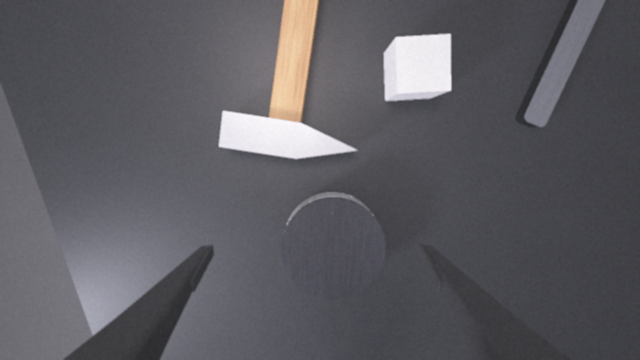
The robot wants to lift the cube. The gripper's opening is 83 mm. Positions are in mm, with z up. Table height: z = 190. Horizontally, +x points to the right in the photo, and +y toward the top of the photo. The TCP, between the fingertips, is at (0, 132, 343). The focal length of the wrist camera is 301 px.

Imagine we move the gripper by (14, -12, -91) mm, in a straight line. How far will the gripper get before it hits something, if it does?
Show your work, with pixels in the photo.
Path of the gripper's tip: (316, 249) to (337, 220)
Height above the table: 153 mm to 62 mm
Nothing is in the way.
Answer: All the way

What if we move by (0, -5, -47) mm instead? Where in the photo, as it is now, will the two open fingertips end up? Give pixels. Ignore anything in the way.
(242, 228) and (390, 228)

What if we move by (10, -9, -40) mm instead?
(258, 240) and (412, 239)

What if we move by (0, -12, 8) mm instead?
(208, 287) and (424, 286)

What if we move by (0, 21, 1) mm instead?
(210, 198) and (422, 198)

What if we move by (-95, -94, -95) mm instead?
(134, 326) and (245, 325)

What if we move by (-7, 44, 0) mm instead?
(189, 138) and (404, 138)

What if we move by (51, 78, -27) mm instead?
(337, 65) and (514, 65)

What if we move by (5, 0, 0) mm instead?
(225, 249) and (430, 248)
